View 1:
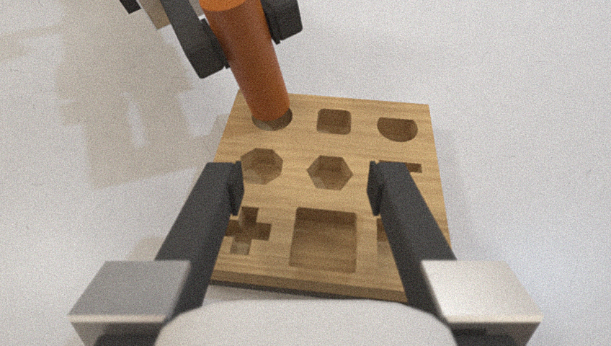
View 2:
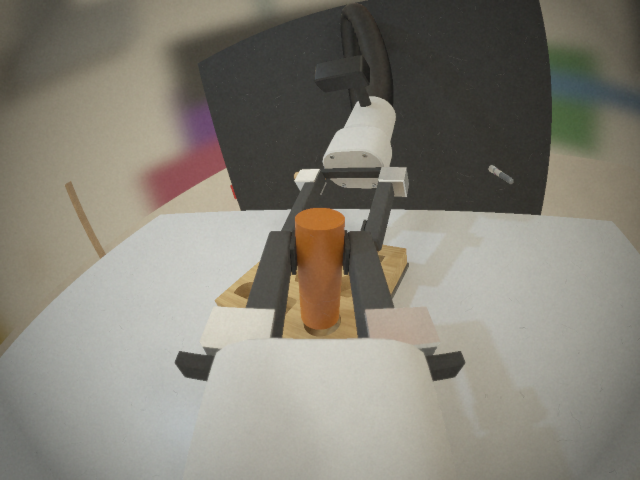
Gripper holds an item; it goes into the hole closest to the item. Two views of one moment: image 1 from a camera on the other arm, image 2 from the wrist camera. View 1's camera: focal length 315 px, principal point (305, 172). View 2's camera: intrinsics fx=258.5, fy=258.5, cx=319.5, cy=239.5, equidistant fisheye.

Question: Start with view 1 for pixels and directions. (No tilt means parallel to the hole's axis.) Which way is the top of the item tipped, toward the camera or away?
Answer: toward

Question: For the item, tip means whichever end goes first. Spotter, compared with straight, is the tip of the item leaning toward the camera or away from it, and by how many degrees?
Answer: Away from the camera, 3°

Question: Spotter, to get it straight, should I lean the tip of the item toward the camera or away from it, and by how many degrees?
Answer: Toward the camera, 3°

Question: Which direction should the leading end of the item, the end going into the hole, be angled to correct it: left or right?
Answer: left

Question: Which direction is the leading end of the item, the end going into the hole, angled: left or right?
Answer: right

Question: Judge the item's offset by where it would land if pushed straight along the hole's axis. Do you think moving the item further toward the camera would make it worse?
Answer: No

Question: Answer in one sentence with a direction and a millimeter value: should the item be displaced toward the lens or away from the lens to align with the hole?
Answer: It should be displaced 1 mm toward the lens.
